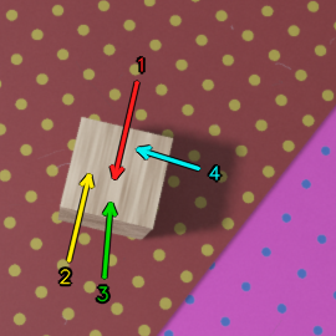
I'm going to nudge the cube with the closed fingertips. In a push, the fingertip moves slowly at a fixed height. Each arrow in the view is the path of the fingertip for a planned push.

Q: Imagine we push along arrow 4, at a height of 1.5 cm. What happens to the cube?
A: It slides, and turns counterclockwise by about 35° (seen from above).
